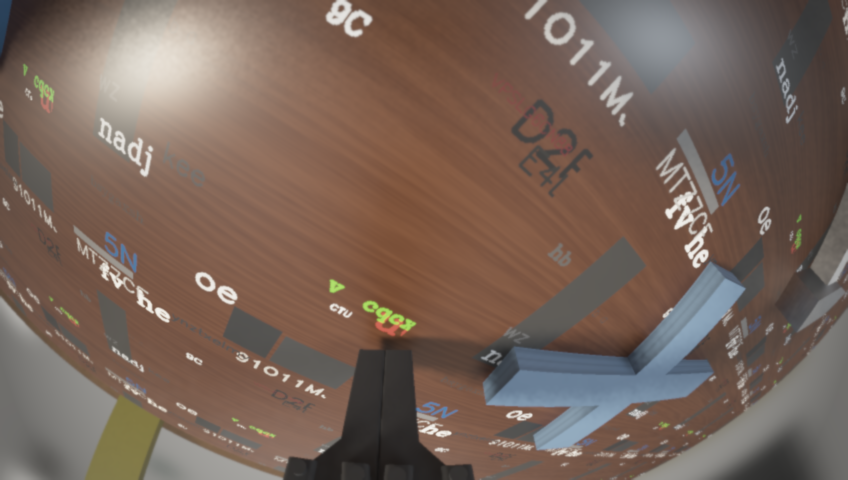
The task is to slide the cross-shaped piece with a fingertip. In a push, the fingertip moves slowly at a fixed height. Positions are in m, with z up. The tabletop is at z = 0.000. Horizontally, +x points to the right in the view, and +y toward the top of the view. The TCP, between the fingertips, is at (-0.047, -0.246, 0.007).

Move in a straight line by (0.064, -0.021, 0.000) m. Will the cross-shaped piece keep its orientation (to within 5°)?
Yes

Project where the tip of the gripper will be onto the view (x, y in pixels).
(547, 383)
